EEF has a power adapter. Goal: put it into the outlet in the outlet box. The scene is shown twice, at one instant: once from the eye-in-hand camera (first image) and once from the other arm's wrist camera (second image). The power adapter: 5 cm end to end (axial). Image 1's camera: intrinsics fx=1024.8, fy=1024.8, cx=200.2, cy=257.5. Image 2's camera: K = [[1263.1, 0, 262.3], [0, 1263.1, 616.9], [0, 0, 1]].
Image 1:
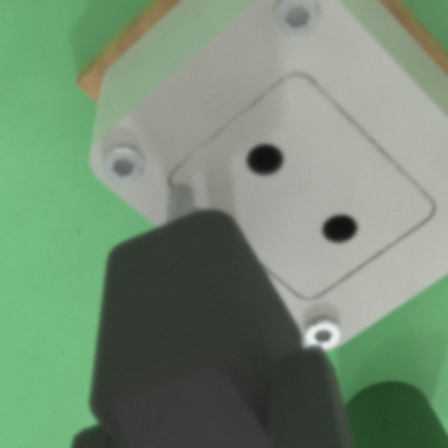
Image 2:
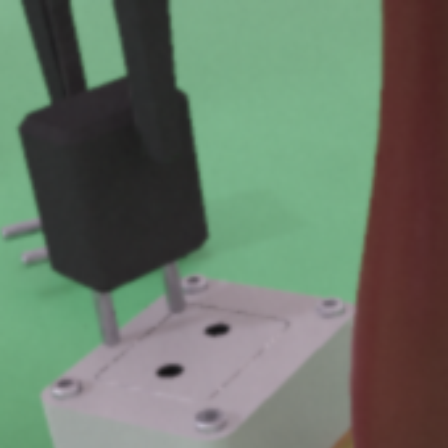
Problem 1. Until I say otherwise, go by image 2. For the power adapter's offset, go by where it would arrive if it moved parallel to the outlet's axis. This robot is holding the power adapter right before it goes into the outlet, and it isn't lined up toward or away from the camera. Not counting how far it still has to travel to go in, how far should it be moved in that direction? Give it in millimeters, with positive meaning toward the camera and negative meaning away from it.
+14.9 mm

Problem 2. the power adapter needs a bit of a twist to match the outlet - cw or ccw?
ccw

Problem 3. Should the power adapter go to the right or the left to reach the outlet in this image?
The right

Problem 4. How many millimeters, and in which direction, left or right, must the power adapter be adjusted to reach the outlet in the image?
9.8 mm, right
